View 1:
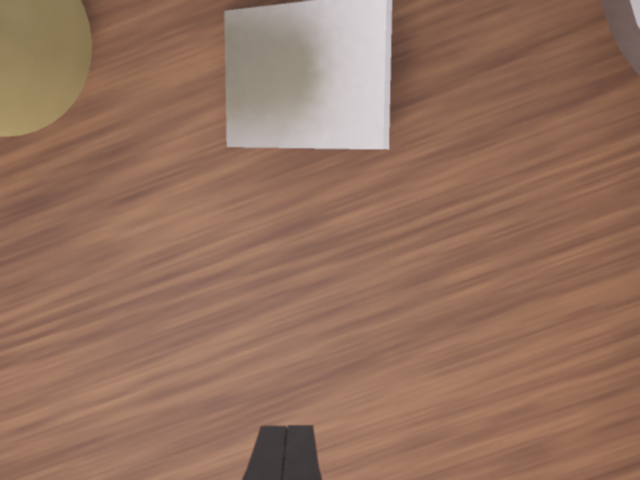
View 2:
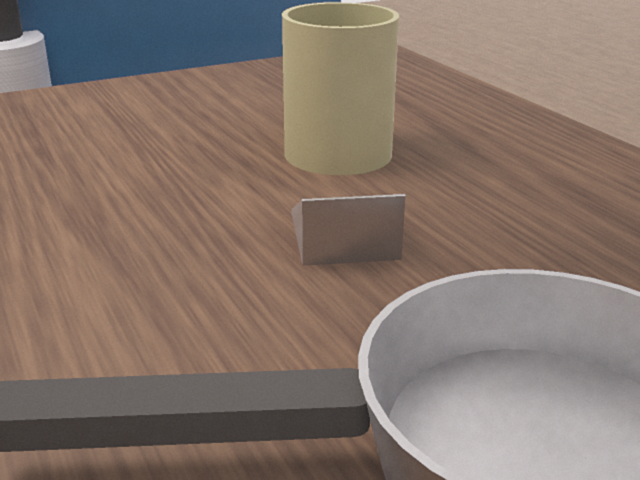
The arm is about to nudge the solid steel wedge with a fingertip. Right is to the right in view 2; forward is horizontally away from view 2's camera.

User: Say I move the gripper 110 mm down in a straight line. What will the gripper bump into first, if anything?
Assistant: Nothing
